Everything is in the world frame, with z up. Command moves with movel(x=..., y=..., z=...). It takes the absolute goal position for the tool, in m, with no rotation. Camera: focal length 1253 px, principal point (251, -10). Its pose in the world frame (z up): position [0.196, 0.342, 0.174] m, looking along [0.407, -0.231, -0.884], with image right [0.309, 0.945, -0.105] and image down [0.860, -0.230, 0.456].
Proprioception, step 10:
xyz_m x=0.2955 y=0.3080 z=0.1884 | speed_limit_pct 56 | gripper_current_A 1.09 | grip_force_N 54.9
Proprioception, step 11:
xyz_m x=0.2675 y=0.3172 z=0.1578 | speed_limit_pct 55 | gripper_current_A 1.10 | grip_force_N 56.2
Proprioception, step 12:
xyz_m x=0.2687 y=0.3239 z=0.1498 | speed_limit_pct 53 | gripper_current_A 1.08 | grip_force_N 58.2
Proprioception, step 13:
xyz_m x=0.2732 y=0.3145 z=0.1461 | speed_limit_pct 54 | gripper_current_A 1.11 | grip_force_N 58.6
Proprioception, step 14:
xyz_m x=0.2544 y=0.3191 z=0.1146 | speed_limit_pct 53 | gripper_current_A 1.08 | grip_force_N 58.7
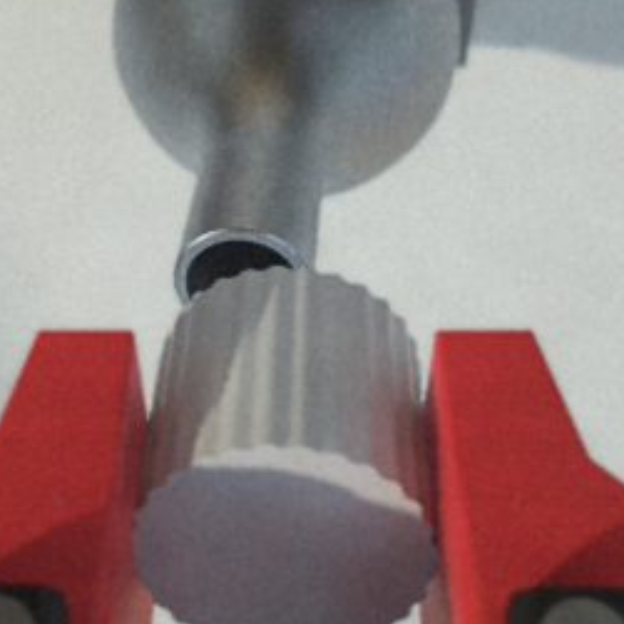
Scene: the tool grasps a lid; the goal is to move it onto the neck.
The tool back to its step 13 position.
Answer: movel(x=0.2732, y=0.3145, z=0.1461)
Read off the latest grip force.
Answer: 58.7 N
